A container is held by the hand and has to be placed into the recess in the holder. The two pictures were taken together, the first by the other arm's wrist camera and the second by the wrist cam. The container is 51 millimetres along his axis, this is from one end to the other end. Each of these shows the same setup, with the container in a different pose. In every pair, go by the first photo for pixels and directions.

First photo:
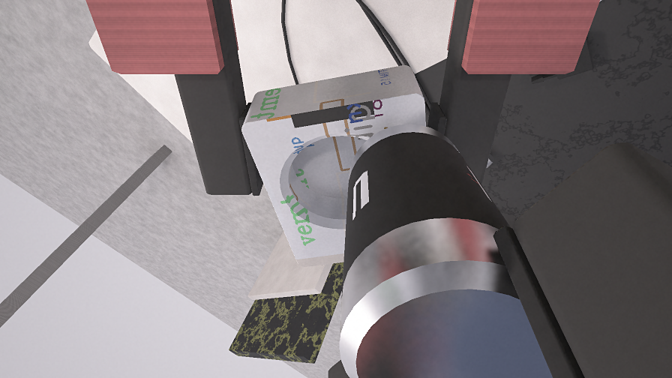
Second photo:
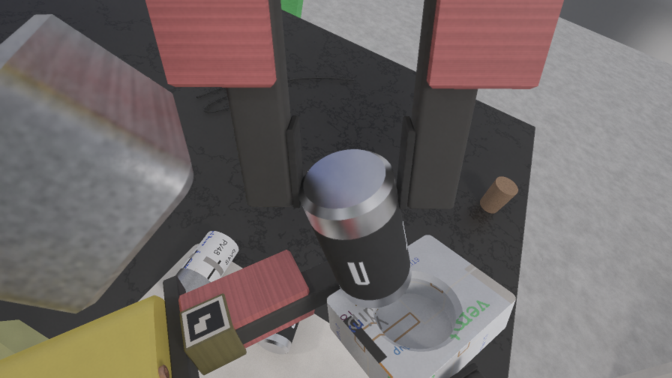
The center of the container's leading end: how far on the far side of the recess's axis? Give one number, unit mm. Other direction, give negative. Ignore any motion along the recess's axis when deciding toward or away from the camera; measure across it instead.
-4.7
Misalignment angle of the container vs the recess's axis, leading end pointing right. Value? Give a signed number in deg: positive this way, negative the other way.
1.1
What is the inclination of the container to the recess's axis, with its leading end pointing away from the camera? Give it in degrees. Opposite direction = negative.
13.5
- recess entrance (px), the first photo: (342, 186)
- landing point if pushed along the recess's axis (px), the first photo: (402, 164)
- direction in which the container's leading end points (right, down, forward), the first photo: [0.04, -0.44, 0.90]

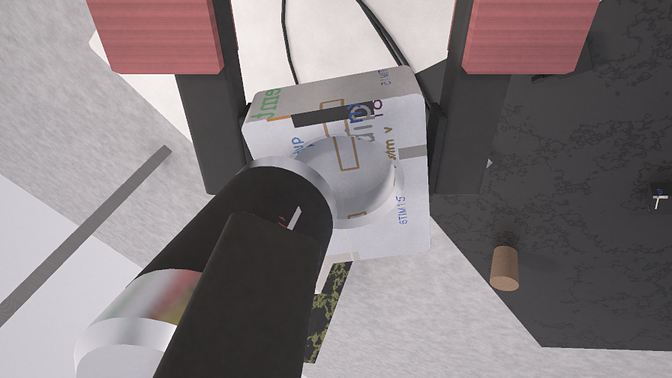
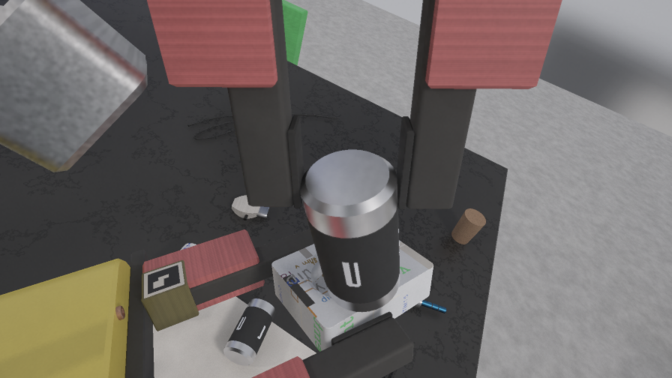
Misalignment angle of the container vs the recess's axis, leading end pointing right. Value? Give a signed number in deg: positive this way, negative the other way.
11.1
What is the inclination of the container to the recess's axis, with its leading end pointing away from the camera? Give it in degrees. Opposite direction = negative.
11.4
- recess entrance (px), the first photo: (342, 186)
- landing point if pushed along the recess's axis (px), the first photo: (288, 186)
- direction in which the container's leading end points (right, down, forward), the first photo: [0.16, -0.45, 0.88]

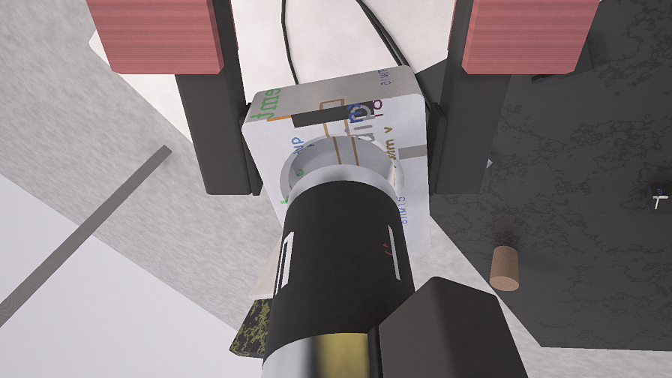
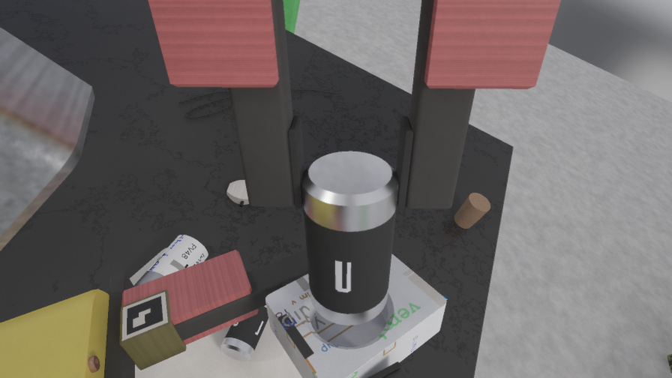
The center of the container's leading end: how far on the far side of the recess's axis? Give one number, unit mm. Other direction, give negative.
0.0
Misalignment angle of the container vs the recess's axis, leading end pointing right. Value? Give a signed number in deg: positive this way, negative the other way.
0.0
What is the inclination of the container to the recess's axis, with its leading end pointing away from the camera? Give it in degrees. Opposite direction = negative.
0.0
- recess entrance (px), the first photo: (342, 186)
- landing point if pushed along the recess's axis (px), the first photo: (342, 186)
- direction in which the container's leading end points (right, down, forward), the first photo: [-0.01, -0.64, 0.77]

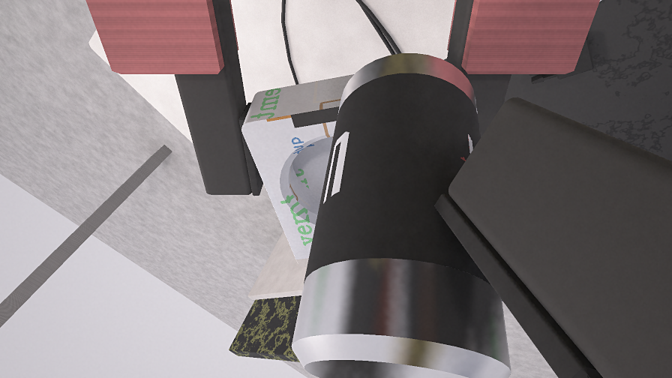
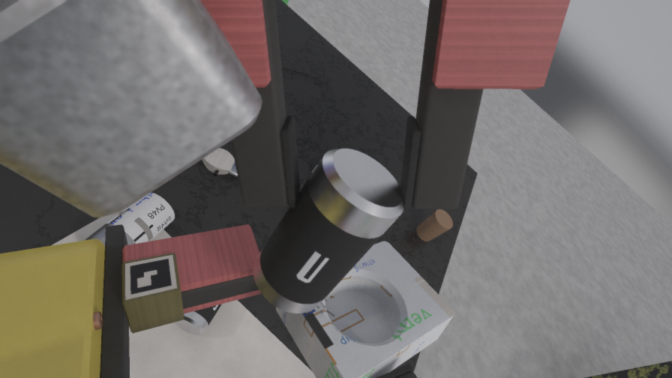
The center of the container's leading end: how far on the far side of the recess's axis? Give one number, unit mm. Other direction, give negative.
-23.5
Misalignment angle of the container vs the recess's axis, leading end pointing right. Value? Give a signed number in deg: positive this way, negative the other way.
10.3
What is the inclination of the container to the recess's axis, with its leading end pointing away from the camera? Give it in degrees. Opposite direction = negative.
-12.8
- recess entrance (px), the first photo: (342, 186)
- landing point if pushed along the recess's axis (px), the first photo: (402, 94)
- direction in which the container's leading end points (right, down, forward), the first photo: [0.13, -0.80, 0.59]

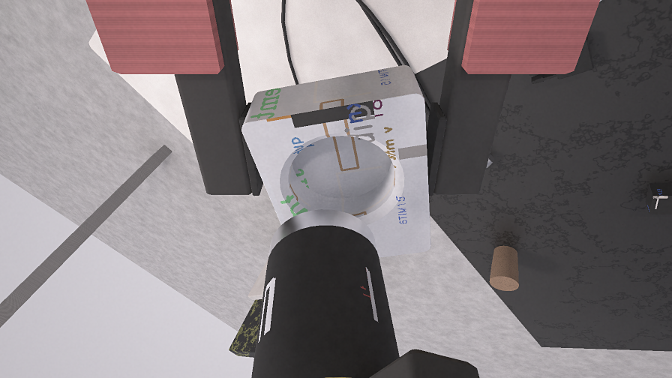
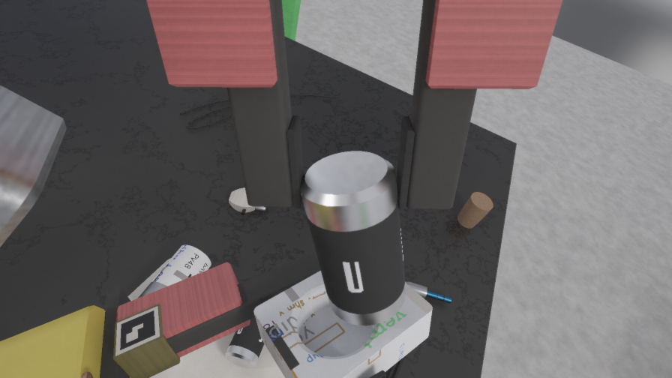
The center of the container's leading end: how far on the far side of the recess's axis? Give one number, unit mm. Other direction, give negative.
10.9
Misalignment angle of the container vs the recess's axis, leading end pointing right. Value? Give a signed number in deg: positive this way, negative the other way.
-3.0
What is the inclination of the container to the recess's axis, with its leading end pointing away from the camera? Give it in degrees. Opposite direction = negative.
5.4
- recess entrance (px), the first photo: (342, 186)
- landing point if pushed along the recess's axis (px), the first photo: (324, 215)
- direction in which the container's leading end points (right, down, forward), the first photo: [-0.07, -0.56, 0.82]

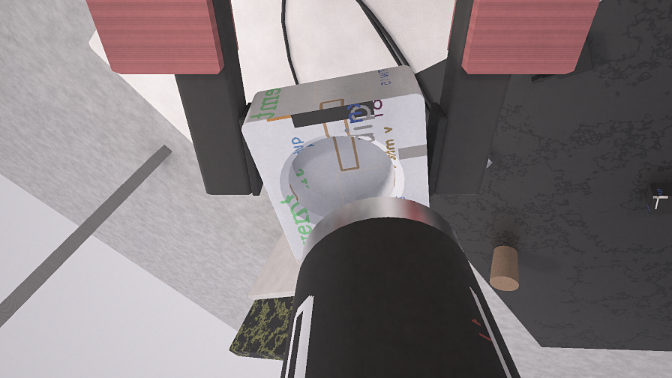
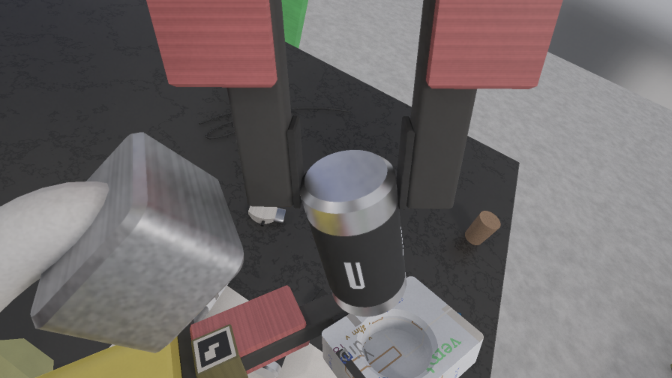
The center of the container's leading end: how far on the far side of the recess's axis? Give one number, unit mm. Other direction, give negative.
-10.5
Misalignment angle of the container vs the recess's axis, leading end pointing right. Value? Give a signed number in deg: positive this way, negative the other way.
0.5
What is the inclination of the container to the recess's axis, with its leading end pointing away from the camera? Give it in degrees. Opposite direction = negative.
11.6
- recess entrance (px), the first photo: (342, 186)
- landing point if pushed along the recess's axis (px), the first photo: (367, 151)
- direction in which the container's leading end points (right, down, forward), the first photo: [0.01, -0.47, 0.88]
